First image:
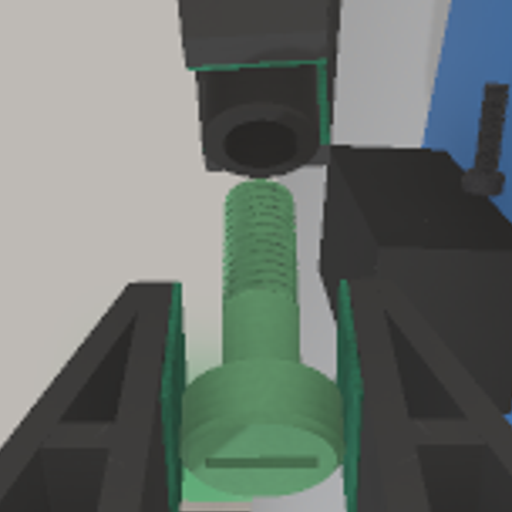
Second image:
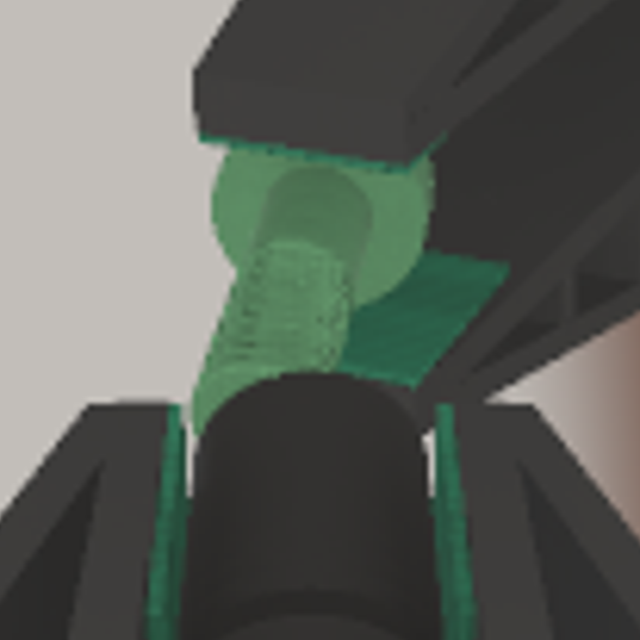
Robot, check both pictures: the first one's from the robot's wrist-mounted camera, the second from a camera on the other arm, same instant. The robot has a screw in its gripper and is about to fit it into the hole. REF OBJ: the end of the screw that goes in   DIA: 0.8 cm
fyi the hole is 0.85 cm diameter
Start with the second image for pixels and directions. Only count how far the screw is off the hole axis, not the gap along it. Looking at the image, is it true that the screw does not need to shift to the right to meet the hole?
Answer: No

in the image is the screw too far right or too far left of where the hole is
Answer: too far left

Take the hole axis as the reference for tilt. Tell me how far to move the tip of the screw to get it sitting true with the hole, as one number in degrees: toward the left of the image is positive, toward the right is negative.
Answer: -8°

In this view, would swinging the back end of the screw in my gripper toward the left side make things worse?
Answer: No

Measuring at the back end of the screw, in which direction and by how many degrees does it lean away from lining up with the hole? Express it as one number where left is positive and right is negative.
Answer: -8°
